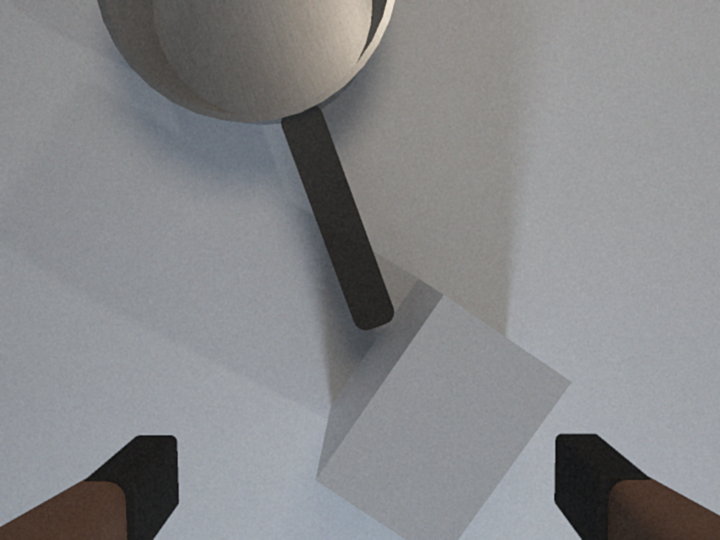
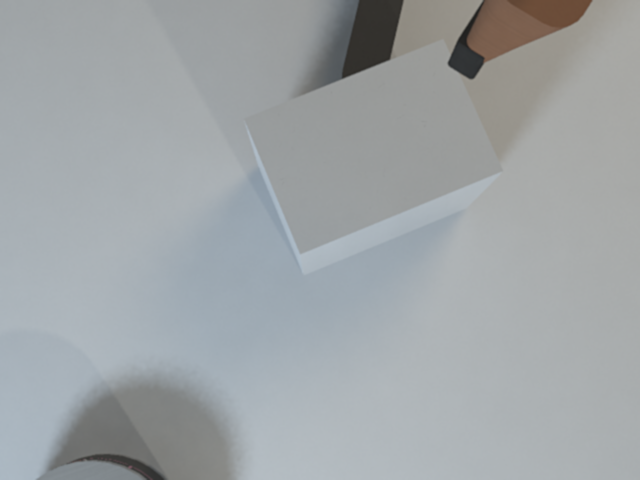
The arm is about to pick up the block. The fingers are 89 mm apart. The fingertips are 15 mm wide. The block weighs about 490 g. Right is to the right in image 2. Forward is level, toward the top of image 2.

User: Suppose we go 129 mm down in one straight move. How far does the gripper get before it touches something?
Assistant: About 83 mm
